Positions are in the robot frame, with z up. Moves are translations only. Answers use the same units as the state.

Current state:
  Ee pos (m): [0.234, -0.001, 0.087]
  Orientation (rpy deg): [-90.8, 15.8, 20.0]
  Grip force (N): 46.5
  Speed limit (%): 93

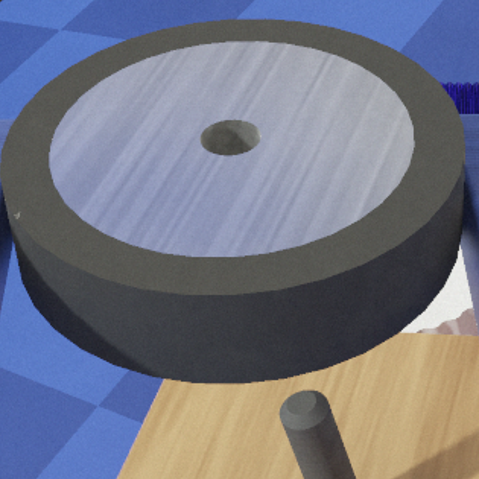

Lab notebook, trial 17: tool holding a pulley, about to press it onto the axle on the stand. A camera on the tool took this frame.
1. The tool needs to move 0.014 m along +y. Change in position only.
[0.000, 0.014, 0.000]
